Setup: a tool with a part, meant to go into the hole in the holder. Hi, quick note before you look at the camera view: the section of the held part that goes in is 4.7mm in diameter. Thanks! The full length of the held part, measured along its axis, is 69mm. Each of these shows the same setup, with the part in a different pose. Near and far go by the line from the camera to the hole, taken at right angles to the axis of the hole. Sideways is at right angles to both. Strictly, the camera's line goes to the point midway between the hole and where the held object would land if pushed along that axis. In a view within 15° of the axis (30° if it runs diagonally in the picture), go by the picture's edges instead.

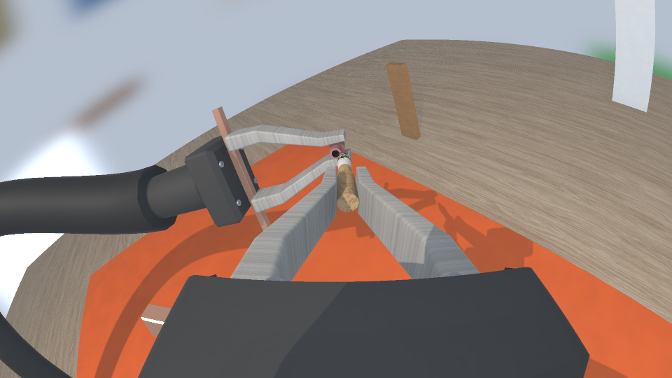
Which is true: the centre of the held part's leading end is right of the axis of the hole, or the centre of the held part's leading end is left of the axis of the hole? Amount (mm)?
right, 5.2 mm

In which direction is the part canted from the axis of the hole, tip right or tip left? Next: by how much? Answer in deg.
left, 4°

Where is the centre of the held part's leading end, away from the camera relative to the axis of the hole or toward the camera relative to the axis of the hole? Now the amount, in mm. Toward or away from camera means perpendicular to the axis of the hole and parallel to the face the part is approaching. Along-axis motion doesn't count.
toward, 4.6 mm

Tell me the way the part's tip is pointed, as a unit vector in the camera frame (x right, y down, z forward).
[0.00, -0.44, 0.90]

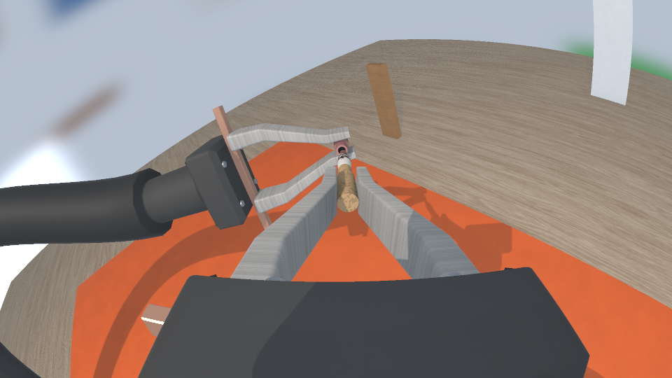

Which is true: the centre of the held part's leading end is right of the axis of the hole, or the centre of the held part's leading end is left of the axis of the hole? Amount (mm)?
right, 0.9 mm

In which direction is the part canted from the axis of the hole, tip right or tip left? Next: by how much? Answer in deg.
0°

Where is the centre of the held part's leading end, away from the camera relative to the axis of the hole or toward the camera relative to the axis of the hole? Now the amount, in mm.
toward, 1.7 mm

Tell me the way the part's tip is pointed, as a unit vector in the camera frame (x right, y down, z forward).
[0.00, -0.44, 0.90]

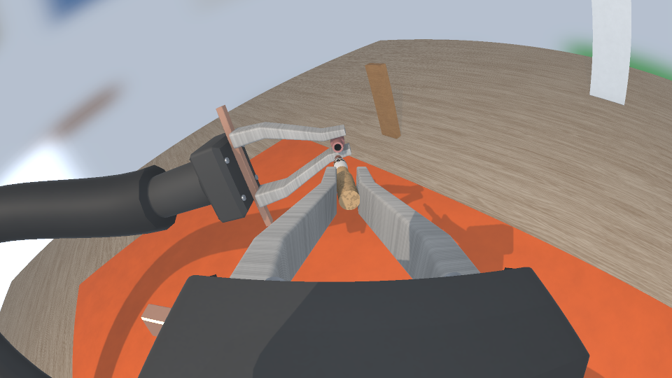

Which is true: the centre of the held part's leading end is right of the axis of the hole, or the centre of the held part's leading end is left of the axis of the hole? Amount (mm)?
0.0 mm

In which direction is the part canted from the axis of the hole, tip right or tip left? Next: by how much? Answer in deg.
left, 4°

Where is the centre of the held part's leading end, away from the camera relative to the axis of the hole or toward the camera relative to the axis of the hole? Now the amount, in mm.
0.0 mm

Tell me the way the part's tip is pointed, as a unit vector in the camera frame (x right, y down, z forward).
[-0.06, -0.37, 0.93]

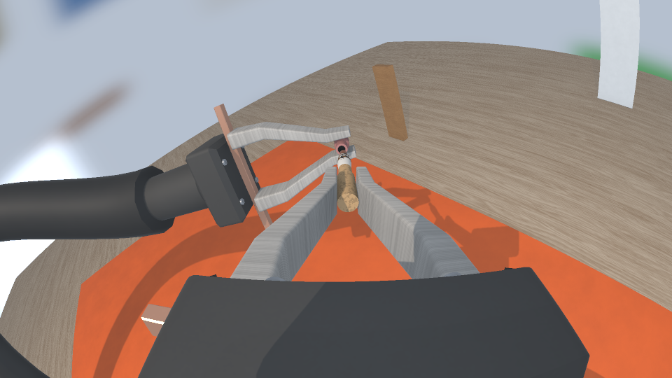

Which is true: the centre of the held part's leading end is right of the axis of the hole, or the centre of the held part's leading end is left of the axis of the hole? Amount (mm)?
right, 1.2 mm

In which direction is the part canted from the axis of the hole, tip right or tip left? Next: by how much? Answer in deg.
left, 1°

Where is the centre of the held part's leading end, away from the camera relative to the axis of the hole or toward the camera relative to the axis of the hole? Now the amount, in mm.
toward, 0.7 mm

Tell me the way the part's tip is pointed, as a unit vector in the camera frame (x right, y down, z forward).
[0.00, -0.44, 0.90]

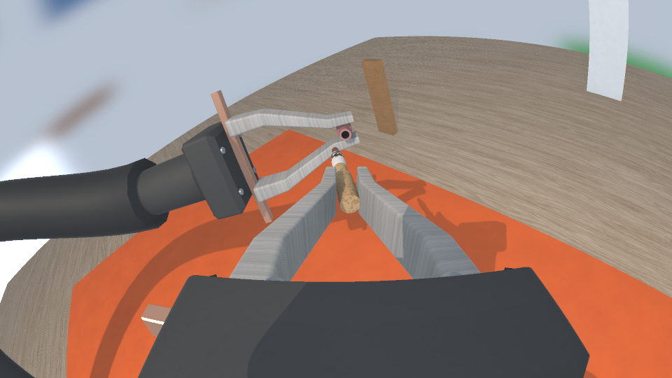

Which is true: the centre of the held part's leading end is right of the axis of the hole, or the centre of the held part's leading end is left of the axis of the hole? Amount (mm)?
left, 8.2 mm

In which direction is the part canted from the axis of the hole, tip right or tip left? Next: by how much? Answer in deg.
left, 4°

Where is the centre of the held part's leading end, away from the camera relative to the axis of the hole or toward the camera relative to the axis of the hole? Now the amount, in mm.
away, 7.4 mm

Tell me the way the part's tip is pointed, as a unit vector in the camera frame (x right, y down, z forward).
[-0.09, -0.47, 0.88]

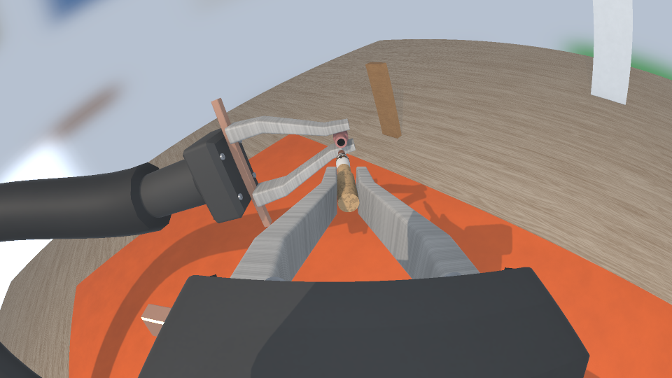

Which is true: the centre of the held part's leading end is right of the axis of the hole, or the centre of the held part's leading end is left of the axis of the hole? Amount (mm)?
left, 0.4 mm

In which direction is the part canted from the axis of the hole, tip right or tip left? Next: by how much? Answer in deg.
left, 1°

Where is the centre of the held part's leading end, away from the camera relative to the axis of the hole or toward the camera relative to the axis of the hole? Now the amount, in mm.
away, 4.1 mm

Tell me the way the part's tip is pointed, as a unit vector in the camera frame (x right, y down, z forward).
[-0.02, -0.44, 0.90]

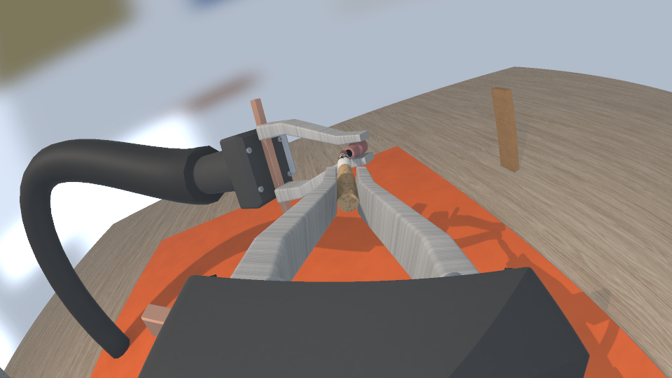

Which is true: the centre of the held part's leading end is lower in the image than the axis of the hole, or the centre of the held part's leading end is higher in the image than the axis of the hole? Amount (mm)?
higher, 1.9 mm

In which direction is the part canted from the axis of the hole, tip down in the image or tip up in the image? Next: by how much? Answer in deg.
up, 17°

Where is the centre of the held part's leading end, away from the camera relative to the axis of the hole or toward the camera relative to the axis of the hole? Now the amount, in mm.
away, 1.7 mm

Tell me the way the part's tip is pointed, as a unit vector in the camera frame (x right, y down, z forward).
[0.00, -0.44, 0.90]

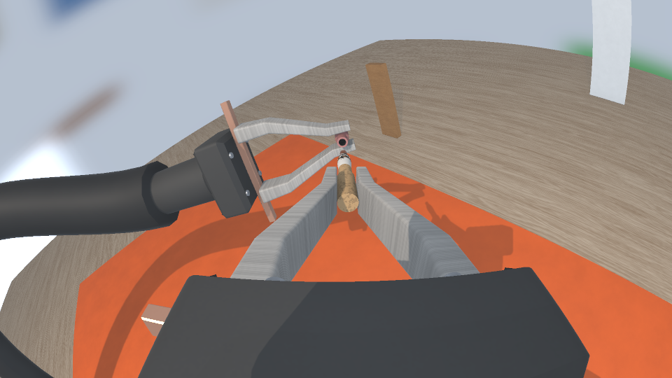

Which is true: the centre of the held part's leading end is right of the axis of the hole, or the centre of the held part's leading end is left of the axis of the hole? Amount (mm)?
0.0 mm

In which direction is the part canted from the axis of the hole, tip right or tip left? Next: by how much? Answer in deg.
0°

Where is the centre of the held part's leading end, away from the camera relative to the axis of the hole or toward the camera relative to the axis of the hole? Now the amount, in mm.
0.0 mm

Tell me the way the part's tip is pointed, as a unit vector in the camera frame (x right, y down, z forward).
[0.00, -0.44, 0.90]
